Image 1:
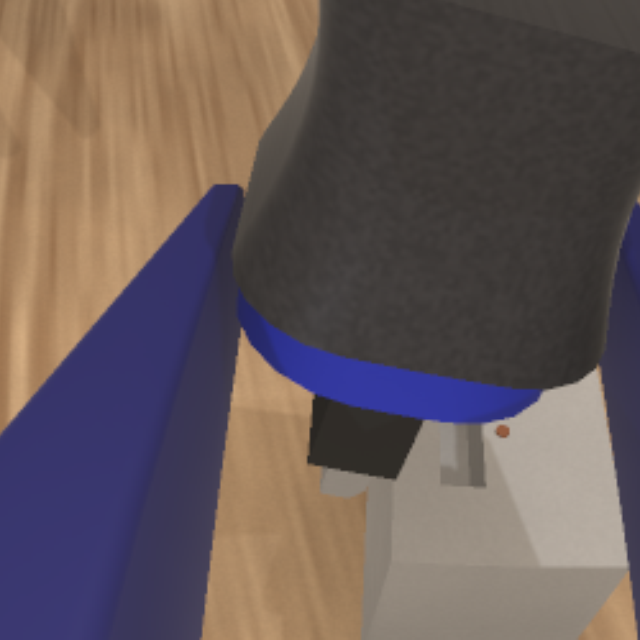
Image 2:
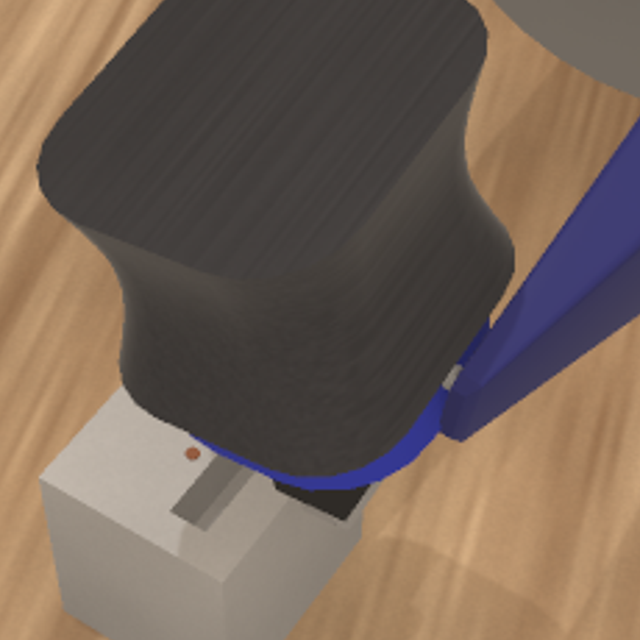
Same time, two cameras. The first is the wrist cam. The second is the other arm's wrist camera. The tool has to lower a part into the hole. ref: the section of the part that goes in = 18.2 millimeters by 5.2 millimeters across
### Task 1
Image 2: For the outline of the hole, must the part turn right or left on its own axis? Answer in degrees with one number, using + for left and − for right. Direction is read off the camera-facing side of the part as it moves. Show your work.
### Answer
Across its tip, its midline runs from (351, 482) to (374, 493)
Matched to the hole, that would run from (351, 482) to (374, 493)
So it's rolled about 0°
So: 0

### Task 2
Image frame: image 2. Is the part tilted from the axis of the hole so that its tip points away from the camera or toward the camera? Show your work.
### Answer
If it were straight, the part would be seen about 35° from end-on
It's seen about 34° from end-on
Its top leans 35 - 34 = 1° toward the camera, so its tip points away from the camera
So: away

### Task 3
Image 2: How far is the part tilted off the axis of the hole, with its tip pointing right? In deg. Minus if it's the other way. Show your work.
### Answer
Tip at (362, 487)
50 mm back along its center line: (296, 241)
If it were straight, that would be at (377, 227)
The difference has a component of 80.7 px left
At about 9.04 px/mm, that's 80.7 / 9.04 = 8.9 mm
Its top leans asin(8.9 / 50) = 10° that way, so its tip points right
So: +10

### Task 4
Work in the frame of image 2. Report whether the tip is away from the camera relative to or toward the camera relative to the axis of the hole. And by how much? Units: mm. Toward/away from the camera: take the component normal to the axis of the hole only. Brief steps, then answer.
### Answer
Image 2: tip at (362, 487), hole at (227, 473)
Image 1: tip at (336, 457), hole at (461, 429)
Let g be the gap along the axis, d the offset away from image 2's camera, and s the offset to the right in image 2
s ≈ 18.1 mm
In image 2 it looks -2.7 mm out along the axis: 0.58 g + 0.81 d - 0.05 s = -2.7
In image 1 it looks -8.7 mm out along the axis: 0.6 g - 0.52 d - 0.6 s = -8.7
Solving: g = 1.0 mm, d = -3.0 mm
So: toward, 3.0 mm

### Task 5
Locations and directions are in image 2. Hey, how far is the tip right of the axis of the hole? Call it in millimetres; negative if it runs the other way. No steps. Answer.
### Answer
+18.1
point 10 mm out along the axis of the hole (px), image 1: (475, 386)
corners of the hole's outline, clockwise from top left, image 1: (438, 375), (479, 378), (486, 487), (440, 485)
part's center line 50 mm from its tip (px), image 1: (454, 142)
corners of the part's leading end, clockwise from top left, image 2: (376, 446), (399, 456), (349, 530), (325, 519)
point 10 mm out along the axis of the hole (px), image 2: (225, 429)
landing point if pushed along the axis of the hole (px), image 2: (362, 492)
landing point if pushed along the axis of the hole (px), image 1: (335, 462)
